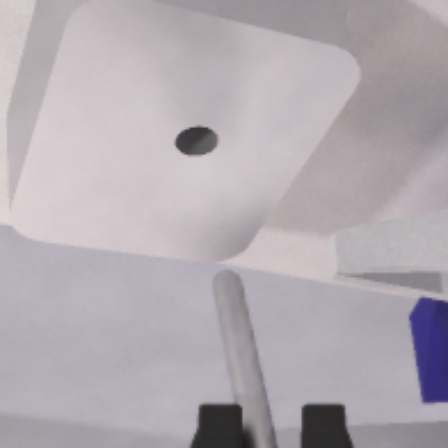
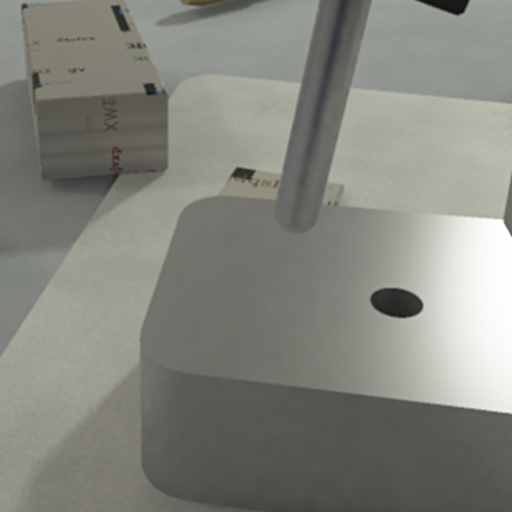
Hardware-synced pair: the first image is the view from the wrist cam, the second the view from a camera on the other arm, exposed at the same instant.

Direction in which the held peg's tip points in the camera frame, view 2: [-0.12, 0.86, 0.49]

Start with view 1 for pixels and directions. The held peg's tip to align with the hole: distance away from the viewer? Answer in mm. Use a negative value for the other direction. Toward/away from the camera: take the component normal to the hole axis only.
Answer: -18.3

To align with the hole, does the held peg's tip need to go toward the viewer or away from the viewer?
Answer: Toward
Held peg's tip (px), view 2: (292, 230)
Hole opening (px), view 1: (196, 141)

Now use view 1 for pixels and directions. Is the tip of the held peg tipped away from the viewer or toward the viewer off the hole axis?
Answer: Away
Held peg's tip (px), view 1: (224, 273)
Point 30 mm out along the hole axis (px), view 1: (215, 285)
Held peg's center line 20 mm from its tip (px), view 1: (242, 360)

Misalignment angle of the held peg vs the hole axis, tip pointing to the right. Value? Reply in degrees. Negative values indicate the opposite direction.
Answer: -3
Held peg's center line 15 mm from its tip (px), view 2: (315, 131)
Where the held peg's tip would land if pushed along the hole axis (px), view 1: (215, 202)
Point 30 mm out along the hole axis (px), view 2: (422, 117)

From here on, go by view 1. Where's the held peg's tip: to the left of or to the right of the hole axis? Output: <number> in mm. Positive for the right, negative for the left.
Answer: 1.8
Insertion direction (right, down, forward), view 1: [-0.13, -0.91, 0.39]
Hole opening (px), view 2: (396, 302)
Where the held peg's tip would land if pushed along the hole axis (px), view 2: (284, 328)

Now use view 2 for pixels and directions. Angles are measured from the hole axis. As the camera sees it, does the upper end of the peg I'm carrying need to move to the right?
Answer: No

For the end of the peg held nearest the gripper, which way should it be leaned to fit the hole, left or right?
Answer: left
